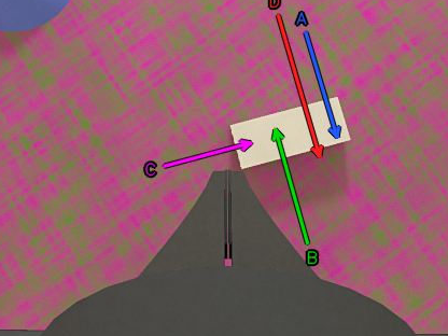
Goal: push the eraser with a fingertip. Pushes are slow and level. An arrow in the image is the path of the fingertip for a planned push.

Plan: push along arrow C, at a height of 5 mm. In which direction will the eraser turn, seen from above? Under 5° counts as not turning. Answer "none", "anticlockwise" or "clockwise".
none
